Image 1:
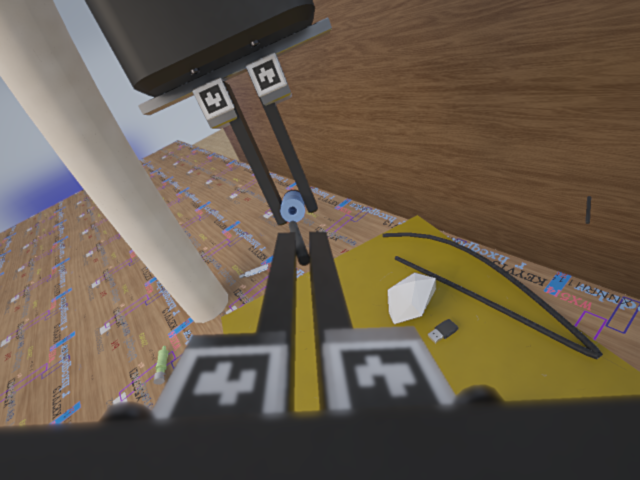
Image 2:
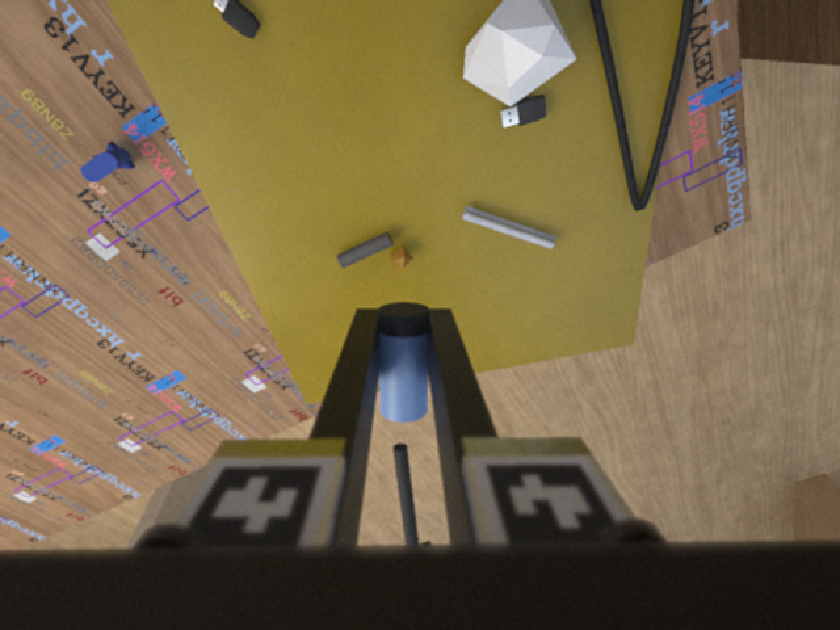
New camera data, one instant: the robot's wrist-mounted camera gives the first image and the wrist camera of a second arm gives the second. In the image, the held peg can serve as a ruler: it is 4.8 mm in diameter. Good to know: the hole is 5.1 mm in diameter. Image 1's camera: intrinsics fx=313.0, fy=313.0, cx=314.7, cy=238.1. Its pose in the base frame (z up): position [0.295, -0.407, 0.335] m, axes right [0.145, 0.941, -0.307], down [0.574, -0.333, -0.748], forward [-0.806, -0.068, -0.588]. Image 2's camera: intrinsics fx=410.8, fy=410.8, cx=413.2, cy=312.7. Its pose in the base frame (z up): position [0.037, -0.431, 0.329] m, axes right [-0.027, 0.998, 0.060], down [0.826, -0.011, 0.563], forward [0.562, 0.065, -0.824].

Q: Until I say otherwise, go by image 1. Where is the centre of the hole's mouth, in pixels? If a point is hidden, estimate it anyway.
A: [292, 210]
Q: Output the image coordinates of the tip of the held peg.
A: [292, 224]
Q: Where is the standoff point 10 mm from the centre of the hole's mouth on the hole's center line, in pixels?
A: [292, 215]
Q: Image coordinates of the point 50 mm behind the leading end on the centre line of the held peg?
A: [301, 252]
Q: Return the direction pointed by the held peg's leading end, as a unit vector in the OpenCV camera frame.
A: [-0.14, -0.27, 0.95]
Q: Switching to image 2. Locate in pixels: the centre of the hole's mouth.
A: [403, 409]
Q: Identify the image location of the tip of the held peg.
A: [399, 446]
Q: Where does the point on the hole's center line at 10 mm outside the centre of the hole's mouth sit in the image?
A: [403, 437]
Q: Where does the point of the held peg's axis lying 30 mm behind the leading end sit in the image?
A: [409, 521]
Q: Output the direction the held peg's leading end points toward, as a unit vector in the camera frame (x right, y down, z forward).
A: [-0.10, -0.96, -0.28]
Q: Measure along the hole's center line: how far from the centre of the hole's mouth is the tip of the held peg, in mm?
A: 15.7 mm
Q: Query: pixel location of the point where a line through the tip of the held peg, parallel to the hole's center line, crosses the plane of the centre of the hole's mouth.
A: [399, 403]
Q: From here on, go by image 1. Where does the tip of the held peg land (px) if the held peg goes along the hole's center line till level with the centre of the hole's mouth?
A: [293, 217]
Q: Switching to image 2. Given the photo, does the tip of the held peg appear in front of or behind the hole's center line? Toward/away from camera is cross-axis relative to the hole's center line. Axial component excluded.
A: Behind
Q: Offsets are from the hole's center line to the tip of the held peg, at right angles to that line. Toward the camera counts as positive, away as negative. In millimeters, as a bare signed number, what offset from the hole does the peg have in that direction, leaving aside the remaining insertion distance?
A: -3.7
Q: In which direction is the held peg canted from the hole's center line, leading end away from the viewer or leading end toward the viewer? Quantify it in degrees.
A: Away, 1 degree
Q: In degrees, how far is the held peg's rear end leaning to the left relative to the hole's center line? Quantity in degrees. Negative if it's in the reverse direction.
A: -6
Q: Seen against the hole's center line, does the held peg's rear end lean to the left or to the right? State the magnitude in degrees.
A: Right, 6 degrees
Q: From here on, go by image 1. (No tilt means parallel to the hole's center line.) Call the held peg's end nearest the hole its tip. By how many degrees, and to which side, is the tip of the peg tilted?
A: 5° to the left
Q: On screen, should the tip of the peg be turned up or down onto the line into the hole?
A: up
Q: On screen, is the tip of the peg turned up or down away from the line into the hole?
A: down
